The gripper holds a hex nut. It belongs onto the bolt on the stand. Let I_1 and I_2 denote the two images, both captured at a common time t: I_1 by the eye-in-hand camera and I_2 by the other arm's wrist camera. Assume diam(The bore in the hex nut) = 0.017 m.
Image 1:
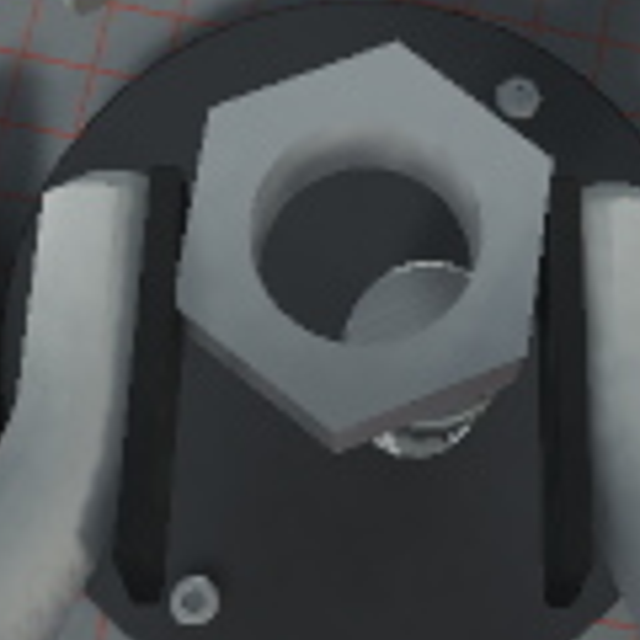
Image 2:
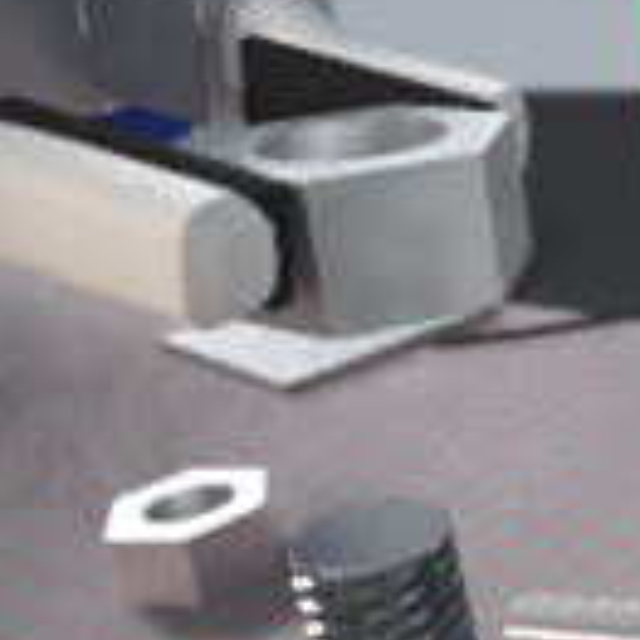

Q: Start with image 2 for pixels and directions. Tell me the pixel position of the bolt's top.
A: (368, 531)
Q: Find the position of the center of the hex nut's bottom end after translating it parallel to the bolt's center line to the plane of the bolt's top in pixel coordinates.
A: (431, 506)
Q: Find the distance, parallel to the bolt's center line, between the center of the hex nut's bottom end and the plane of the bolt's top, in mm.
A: 23.2 mm
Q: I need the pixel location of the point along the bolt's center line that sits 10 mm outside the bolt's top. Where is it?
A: (344, 438)
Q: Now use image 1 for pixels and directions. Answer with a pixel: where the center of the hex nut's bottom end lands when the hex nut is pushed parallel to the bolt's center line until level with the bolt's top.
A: (365, 308)
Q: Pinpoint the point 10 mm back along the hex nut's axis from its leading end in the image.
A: (366, 241)
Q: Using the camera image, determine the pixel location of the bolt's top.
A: (429, 342)
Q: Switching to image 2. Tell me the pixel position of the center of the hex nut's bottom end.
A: (380, 284)
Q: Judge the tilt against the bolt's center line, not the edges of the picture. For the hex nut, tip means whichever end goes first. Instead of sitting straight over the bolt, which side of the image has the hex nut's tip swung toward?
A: Left
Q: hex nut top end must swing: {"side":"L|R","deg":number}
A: {"side":"L","deg":2.6}
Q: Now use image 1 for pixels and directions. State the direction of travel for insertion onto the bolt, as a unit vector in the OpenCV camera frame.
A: [-0.08, 0.24, 0.97]
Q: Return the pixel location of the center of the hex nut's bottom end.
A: (366, 269)
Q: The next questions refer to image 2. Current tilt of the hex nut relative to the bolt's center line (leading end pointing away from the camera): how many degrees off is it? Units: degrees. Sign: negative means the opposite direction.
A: 2.0
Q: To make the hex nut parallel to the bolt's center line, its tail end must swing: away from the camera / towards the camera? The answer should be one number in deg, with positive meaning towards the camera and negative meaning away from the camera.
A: -2.0
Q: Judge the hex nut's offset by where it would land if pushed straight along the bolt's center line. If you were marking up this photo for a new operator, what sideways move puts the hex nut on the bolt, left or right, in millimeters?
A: Left, 6.3 mm
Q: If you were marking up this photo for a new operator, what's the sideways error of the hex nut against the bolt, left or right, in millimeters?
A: Right, 6.3 mm
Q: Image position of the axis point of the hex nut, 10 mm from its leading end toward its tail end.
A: (361, 178)
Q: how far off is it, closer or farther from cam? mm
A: farther, 2.3 mm
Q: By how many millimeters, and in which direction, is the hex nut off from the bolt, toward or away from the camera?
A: 2.3 mm away from the camera
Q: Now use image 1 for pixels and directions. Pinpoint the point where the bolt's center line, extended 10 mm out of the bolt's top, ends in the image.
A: (433, 329)
